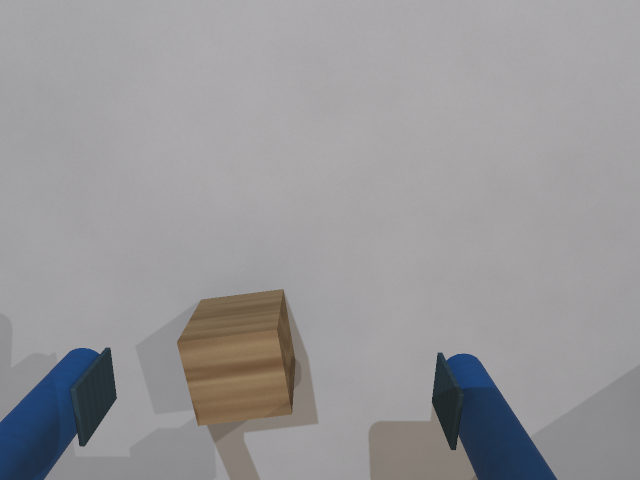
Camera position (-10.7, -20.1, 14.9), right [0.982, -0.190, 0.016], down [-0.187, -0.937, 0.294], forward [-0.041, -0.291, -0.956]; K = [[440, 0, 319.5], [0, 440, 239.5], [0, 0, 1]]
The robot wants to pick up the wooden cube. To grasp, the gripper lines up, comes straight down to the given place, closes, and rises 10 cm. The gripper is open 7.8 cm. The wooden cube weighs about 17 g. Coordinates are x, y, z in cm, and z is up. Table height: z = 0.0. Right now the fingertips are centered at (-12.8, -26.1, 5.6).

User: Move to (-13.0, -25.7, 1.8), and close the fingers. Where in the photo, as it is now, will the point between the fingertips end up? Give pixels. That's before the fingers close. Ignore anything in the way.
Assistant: (274, 298)

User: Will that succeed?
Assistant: No

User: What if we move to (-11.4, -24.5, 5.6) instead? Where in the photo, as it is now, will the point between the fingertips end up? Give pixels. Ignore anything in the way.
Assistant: (319, 306)

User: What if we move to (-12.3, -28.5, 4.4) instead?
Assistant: (314, 419)

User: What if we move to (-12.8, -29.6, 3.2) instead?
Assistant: (305, 422)
